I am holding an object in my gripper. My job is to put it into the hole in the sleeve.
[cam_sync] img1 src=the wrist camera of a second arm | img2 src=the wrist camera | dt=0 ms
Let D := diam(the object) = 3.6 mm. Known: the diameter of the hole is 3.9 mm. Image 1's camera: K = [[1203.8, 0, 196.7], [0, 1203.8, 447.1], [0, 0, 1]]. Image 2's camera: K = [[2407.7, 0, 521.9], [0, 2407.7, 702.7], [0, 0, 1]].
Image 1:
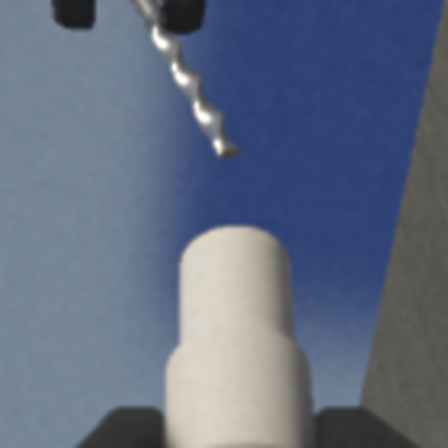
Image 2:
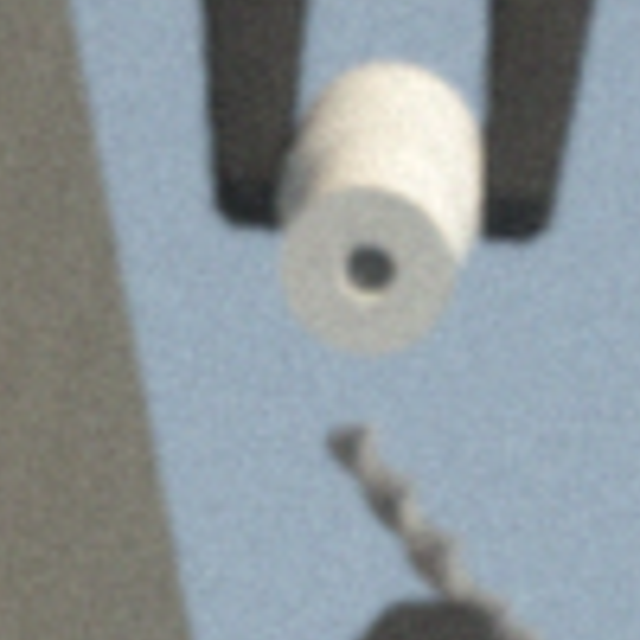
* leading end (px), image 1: (230, 153)
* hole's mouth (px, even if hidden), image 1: (235, 266)
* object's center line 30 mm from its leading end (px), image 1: (160, 30)
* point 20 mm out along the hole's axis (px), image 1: (232, 157)
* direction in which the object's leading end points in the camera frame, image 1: [0.33, 0.75, -0.56]
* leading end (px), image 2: (349, 435)
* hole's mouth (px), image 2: (367, 271)
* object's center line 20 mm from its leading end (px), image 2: (441, 559)
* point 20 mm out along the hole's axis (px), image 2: (351, 361)
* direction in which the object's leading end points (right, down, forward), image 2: [-0.34, -0.46, 0.82]
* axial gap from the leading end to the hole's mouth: 25 mm
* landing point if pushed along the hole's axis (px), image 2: (368, 316)
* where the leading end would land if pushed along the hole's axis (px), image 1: (233, 287)
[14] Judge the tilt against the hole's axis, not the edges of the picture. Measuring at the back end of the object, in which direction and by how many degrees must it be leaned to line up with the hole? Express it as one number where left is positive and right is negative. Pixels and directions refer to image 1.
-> -20°
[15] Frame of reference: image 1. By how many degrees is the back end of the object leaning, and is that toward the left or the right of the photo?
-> 20°, toward the left.
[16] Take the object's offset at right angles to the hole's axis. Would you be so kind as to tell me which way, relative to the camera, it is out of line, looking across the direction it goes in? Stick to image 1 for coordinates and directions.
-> Away from the camera
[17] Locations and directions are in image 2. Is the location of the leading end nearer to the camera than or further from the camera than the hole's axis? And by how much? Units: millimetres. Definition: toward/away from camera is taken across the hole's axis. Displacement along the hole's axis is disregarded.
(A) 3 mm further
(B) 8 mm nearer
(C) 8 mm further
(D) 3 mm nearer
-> A
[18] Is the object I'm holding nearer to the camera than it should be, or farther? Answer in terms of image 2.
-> It's farther than it should be.
